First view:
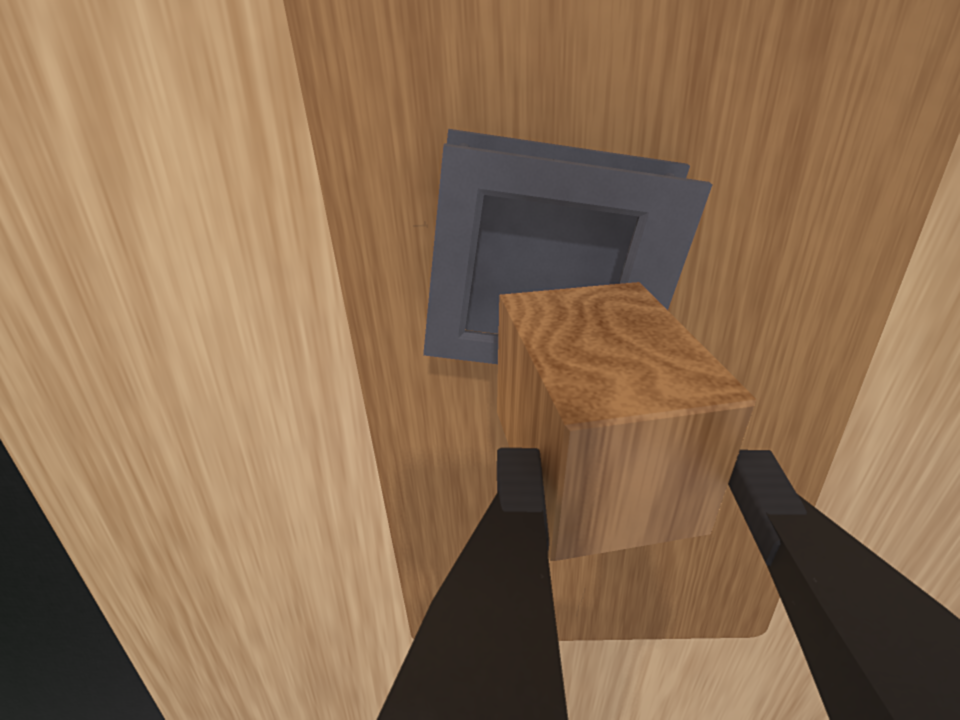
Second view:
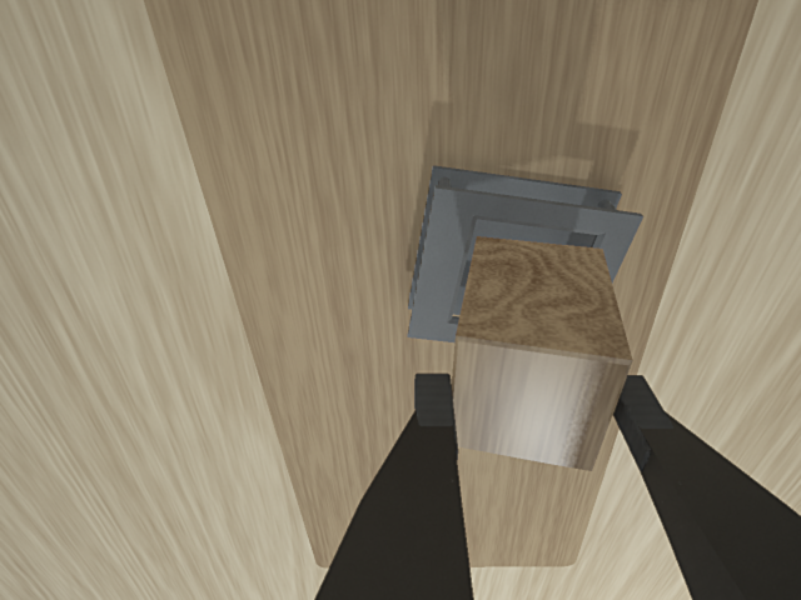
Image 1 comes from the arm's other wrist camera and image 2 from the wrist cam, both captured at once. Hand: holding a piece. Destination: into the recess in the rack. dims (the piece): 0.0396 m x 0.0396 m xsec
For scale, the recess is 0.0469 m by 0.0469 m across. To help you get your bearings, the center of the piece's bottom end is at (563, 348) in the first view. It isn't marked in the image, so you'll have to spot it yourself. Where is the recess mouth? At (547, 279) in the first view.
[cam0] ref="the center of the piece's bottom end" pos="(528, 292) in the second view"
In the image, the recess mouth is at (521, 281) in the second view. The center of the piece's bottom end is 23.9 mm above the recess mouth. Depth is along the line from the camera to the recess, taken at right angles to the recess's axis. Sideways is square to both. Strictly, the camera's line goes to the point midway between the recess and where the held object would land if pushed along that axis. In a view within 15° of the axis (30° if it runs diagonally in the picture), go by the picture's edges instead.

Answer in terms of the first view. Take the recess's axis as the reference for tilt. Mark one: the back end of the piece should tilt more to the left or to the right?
left

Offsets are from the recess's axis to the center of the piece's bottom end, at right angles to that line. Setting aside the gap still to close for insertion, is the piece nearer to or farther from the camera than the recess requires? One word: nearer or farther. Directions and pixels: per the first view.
farther

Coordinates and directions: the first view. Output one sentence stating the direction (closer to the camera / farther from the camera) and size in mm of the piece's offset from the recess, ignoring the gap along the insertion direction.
The piece is 11.2 mm farther from the camera.

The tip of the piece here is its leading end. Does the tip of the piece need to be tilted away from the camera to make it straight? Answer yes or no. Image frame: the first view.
yes

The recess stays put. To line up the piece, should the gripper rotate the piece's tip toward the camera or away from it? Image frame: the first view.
Rotate the tip 4° away from the camera.

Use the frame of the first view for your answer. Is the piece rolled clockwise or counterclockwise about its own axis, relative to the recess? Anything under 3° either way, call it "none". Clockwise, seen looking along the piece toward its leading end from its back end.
counterclockwise

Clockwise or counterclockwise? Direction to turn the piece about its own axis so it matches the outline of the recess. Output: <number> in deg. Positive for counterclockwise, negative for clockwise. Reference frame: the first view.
-8
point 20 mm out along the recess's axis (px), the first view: (553, 309)
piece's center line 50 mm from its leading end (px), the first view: (636, 468)
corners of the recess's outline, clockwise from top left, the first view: (483, 196), (640, 218), (601, 351), (464, 334)
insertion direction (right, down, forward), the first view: [0.01, -0.54, 0.84]
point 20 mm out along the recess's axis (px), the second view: (531, 310)
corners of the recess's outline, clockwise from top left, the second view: (477, 220), (598, 236), (558, 332), (452, 320)
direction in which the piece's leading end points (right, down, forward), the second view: [0.22, -0.55, 0.81]
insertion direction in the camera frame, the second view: [0.02, -0.57, 0.82]
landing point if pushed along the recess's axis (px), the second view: (516, 257)
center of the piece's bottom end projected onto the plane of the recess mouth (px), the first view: (555, 310)

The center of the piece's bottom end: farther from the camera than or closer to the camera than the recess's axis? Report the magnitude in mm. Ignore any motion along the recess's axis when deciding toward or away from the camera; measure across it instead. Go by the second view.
closer, 11.2 mm

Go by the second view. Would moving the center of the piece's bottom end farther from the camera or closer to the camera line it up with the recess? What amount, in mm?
farther, 11.2 mm
